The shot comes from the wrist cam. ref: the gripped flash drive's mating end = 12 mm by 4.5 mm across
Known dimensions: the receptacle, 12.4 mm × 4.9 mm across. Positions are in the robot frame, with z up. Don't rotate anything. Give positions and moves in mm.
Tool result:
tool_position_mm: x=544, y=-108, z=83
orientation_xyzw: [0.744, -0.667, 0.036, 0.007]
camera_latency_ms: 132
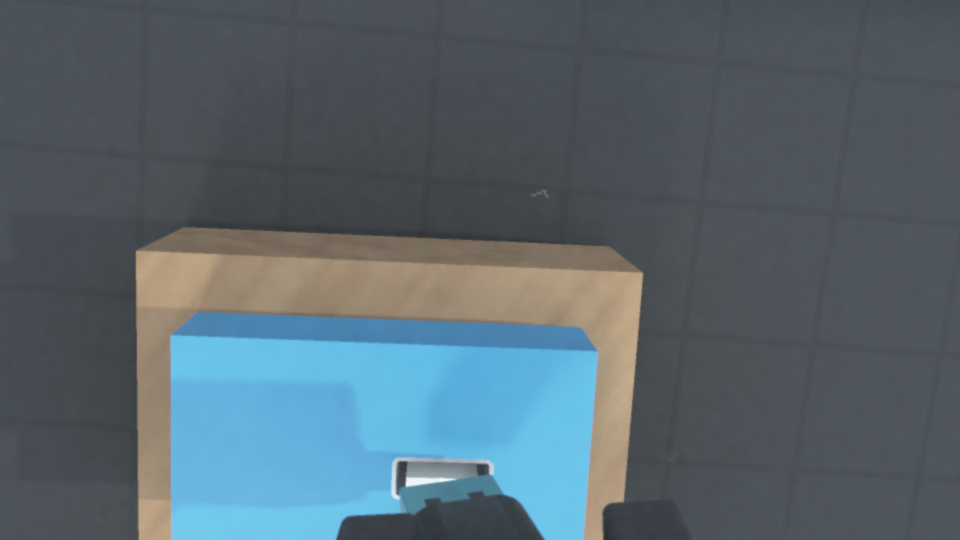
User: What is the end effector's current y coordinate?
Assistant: -108 mm
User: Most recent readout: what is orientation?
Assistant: [0.744, -0.667, 0.036, 0.007]
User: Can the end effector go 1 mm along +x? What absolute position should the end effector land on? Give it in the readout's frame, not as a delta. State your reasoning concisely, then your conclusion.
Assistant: Now at x=544, y=-108, z=83
Move by x=1, y=0, z=0
x: 544 + 1 = 545
y: -108 + 0 = -108
z: 83 + 0 = 83
Answer: x=545, y=-108, z=83
